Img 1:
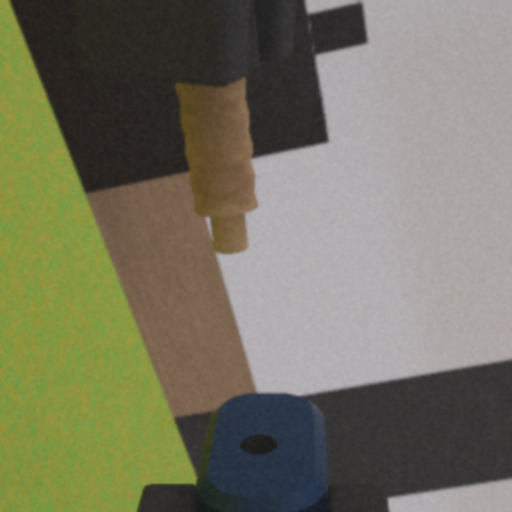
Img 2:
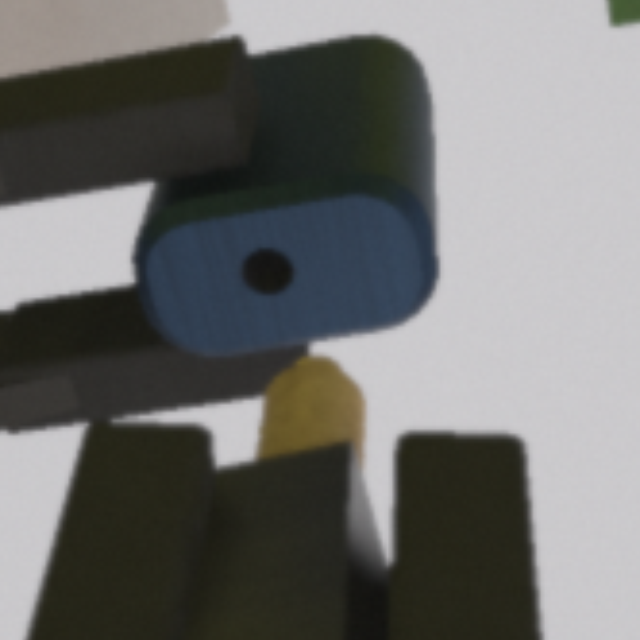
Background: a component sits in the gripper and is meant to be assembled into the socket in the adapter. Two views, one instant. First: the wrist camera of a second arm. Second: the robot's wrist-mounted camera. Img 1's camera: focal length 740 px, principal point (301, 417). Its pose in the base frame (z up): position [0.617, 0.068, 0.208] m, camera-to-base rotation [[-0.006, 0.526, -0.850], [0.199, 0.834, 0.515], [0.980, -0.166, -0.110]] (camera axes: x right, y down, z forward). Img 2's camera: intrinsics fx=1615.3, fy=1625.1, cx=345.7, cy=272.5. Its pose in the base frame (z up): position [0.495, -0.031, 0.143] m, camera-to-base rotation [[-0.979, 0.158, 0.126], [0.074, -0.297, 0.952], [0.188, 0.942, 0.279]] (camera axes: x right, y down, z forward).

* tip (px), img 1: (231, 248)
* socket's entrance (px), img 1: (258, 444)
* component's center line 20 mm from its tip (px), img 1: (212, 94)
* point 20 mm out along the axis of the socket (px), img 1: (254, 322)
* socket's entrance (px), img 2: (267, 271)
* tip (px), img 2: (317, 378)
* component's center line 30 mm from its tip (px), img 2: (298, 579)
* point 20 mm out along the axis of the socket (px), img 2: (251, 375)
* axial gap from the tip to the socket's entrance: 27.9 mm
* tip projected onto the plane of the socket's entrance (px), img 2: (331, 231)
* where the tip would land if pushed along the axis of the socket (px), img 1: (240, 418)

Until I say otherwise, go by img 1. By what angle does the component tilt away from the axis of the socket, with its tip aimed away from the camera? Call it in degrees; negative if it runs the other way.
-2

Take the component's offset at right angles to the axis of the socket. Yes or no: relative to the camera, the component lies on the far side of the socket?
Yes

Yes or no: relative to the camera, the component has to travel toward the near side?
Yes

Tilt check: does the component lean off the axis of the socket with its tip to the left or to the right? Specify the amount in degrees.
right, 4°

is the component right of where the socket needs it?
no

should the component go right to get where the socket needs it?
yes
